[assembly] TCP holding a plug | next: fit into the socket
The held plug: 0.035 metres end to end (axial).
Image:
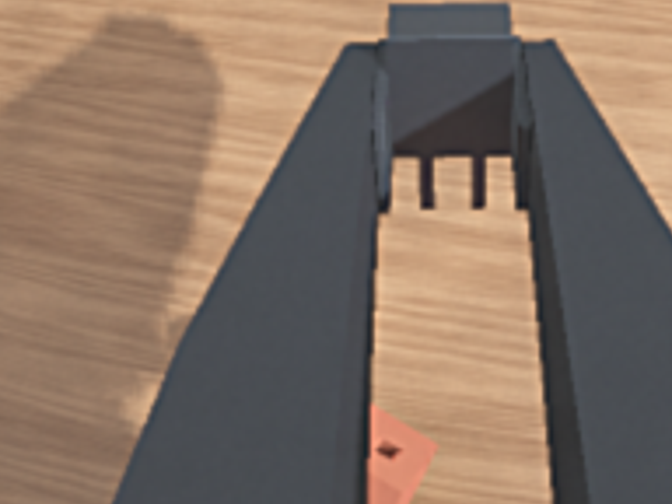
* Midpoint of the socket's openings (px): [370, 436]
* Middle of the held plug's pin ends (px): [452, 204]
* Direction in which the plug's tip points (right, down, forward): [0.00, 0.82, 0.58]
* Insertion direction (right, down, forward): [-0.33, 0.84, 0.44]
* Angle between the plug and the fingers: 90°
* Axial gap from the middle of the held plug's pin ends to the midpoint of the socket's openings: 56.9 mm
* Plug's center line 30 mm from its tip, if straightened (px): [519, 43]
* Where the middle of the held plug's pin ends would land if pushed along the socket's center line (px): [360, 426]
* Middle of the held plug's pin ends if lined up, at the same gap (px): [465, 215]
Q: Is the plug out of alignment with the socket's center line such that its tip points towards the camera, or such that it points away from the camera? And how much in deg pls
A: Away, 12°
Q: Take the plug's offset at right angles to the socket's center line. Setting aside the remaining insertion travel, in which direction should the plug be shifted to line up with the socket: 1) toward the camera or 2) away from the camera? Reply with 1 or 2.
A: 1
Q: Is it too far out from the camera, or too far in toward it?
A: Too far out from the camera, 1.4 mm.
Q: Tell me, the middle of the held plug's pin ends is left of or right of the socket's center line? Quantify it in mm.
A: Left, 2.5 mm
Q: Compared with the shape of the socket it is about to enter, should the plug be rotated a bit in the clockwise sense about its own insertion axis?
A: Yes
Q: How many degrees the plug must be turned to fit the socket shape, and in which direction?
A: 29° clockwise
